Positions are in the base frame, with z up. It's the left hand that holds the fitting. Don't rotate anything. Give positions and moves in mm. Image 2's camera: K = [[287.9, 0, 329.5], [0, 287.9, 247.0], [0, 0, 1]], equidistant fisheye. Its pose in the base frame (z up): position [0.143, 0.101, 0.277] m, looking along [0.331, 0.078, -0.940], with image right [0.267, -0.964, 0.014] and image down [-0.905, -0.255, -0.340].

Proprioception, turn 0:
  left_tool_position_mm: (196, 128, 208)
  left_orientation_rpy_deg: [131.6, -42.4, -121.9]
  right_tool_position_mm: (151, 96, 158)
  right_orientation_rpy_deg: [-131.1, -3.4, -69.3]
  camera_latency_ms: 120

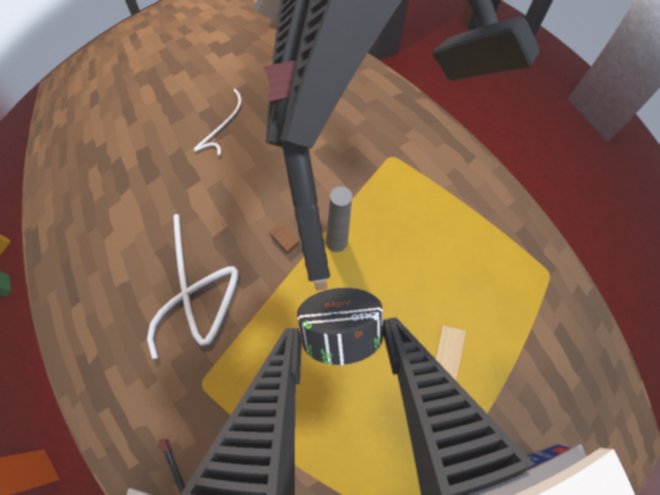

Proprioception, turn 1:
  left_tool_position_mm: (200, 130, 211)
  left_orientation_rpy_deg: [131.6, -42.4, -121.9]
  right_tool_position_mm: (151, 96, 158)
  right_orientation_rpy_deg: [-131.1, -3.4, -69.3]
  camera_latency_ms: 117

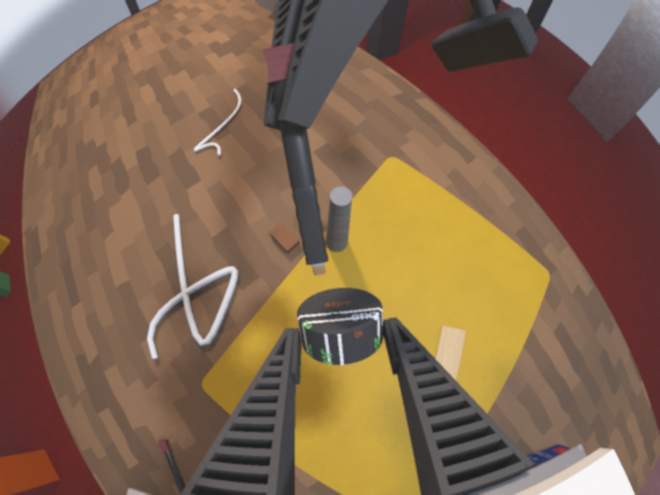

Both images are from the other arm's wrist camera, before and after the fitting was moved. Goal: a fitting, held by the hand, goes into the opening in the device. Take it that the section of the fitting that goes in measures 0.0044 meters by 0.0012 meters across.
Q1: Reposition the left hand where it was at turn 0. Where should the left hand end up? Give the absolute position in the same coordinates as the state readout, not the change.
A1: (196, 128, 208)
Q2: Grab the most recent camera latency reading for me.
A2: 117 ms
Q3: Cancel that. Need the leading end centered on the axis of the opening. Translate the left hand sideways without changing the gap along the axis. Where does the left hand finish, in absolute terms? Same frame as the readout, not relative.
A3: (202, 126, 211)
